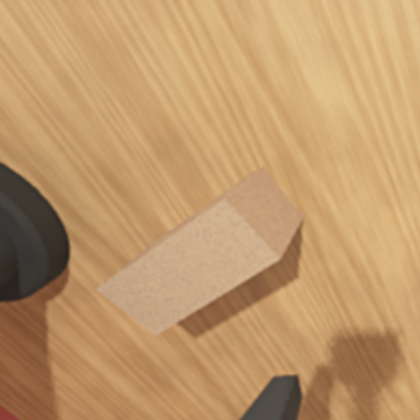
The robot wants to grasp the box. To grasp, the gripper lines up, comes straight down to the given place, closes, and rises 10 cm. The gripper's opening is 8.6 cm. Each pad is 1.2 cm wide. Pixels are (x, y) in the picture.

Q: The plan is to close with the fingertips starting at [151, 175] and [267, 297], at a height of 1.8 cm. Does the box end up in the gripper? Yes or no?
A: Yes
